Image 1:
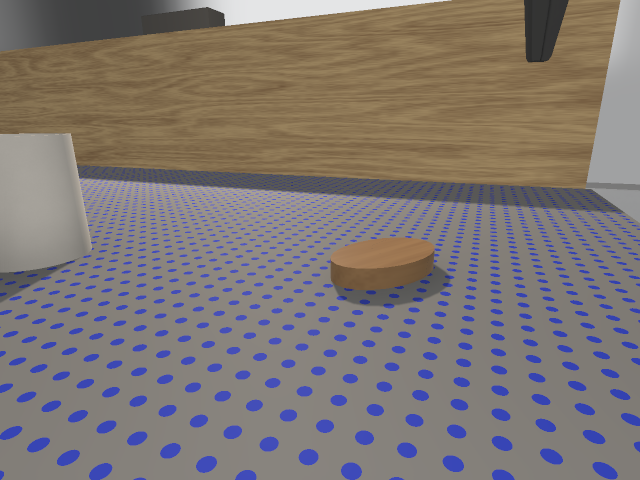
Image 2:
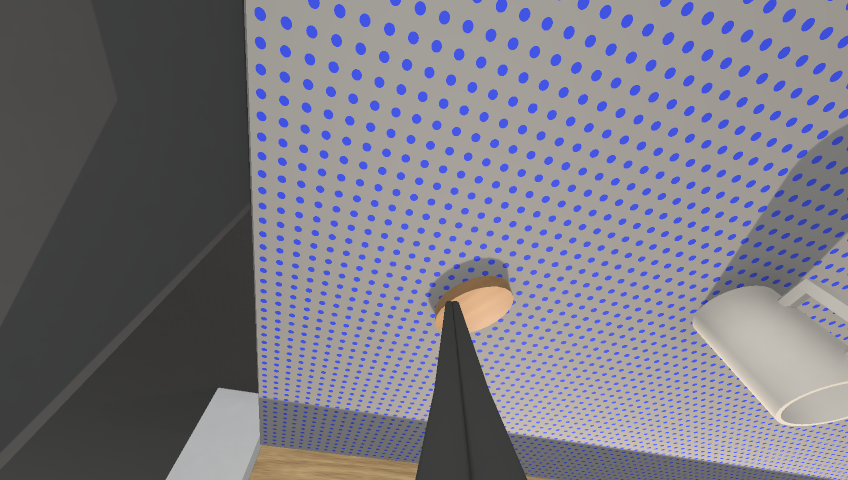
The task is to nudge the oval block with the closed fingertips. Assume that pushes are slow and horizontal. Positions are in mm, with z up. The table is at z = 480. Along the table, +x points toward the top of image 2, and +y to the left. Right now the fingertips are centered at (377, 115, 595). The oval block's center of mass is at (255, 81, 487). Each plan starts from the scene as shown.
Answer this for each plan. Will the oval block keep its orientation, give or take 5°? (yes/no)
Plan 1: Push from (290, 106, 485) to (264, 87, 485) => yes
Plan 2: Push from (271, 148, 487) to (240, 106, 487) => no
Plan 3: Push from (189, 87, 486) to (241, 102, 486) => no
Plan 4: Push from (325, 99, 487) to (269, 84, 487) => yes
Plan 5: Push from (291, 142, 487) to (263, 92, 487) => yes
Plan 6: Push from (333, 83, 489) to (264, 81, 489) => yes
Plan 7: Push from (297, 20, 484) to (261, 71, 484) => yes
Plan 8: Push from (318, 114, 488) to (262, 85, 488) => yes
